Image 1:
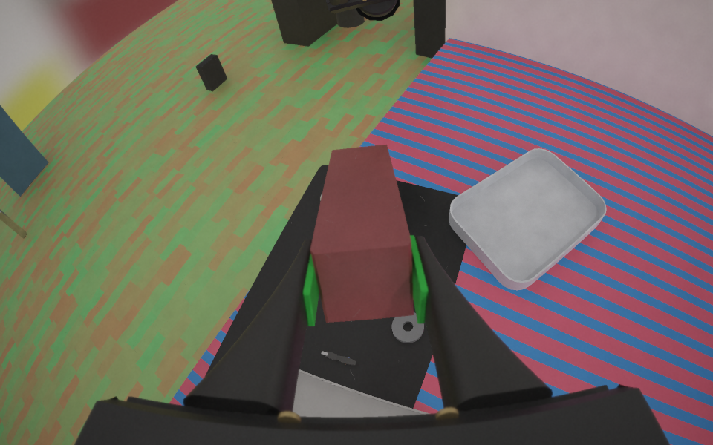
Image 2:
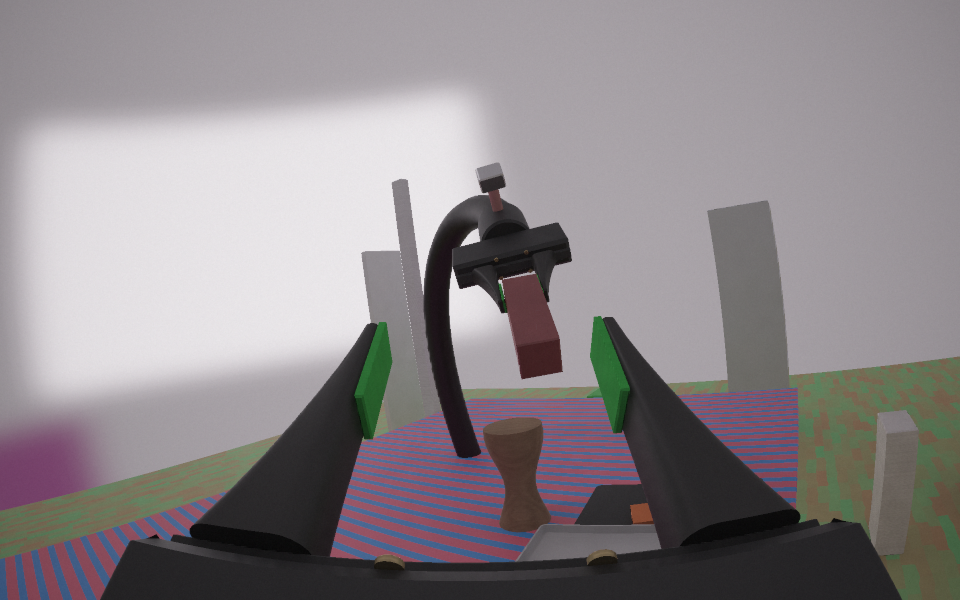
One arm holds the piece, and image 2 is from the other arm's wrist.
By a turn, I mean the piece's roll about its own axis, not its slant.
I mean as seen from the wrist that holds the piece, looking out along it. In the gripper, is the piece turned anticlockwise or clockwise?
anticlockwise
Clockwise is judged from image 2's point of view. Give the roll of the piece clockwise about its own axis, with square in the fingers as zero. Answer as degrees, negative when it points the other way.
4
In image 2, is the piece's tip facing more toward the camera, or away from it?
toward
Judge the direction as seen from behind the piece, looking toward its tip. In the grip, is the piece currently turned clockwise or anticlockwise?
anticlockwise
